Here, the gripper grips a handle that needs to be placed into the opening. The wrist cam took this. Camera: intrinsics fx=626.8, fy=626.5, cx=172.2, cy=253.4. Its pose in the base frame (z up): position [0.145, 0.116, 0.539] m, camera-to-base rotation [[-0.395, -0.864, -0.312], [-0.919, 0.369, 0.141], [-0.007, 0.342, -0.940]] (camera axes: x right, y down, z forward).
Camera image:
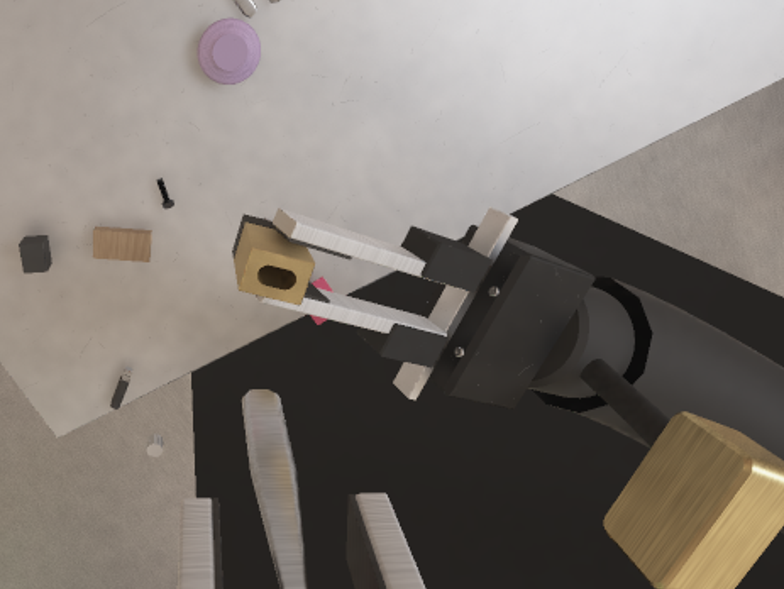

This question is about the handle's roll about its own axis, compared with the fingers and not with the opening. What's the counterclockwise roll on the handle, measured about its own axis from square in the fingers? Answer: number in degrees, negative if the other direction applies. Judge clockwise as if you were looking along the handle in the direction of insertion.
0

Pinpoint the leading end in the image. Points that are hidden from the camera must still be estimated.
x=259, y=393

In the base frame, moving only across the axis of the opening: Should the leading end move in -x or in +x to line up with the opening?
+x

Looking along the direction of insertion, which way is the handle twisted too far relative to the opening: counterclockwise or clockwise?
counterclockwise

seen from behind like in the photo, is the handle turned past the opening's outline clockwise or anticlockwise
anticlockwise

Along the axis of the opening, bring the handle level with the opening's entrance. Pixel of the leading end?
x=246, y=317

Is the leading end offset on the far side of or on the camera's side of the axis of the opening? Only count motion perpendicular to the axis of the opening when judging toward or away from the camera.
far side

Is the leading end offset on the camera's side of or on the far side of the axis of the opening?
far side

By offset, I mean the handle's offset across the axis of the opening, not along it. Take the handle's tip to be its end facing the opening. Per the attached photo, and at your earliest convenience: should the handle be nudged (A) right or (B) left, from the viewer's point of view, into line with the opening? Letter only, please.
A

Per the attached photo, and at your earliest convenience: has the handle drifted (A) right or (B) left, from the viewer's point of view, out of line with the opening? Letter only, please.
B

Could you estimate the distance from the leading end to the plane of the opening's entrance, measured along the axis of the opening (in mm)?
58

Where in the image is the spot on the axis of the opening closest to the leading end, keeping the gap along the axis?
x=298, y=345

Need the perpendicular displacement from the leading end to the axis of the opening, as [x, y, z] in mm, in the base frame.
[11.8, -17.5, 0.2]

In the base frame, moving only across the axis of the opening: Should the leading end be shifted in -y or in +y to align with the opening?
-y

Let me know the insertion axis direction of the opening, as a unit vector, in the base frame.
[-0.02, -0.02, -1.00]

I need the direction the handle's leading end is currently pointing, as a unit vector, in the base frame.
[-0.02, -0.02, -1.00]

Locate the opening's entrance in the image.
x=276, y=277

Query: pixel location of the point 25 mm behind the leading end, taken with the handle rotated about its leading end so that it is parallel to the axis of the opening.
x=267, y=440

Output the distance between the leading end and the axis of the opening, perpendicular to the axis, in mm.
21

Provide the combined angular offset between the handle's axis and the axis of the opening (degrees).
0
